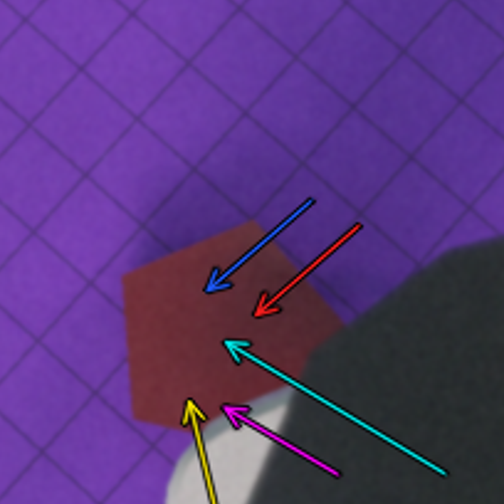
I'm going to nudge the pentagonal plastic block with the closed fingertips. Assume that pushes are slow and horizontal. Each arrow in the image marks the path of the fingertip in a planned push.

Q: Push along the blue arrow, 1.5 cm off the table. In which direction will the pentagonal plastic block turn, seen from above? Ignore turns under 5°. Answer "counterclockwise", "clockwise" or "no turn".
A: counterclockwise
